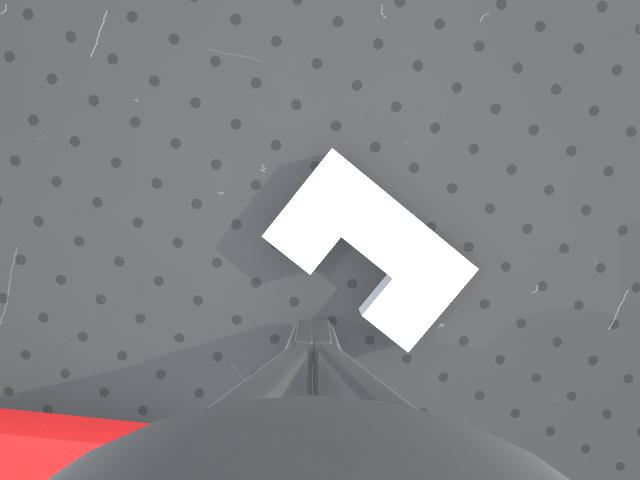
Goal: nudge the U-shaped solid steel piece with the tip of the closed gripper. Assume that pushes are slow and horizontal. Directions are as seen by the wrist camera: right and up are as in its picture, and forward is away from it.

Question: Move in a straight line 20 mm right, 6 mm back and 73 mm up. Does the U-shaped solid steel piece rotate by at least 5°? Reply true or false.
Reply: true

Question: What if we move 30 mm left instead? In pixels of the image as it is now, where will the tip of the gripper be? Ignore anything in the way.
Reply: (237, 350)

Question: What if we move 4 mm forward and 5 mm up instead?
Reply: (313, 334)
